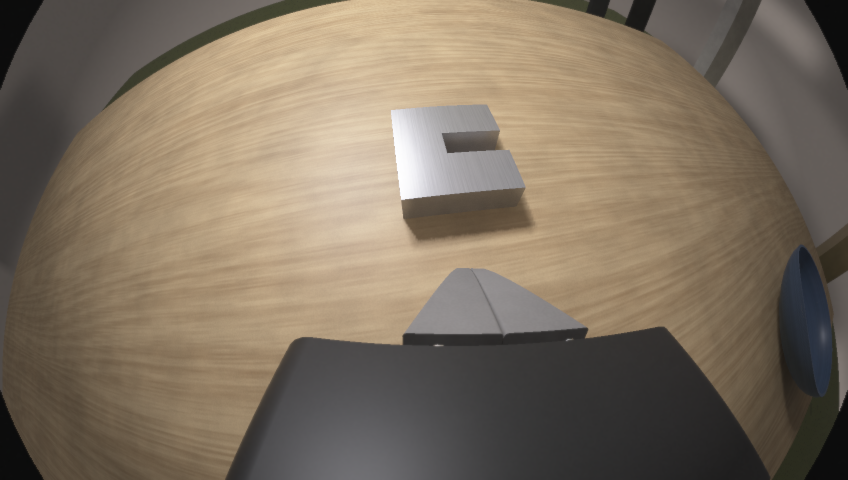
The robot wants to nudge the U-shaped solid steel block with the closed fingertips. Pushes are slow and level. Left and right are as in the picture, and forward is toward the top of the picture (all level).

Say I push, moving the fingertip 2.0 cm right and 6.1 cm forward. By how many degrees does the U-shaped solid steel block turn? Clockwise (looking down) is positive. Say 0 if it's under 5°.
-17
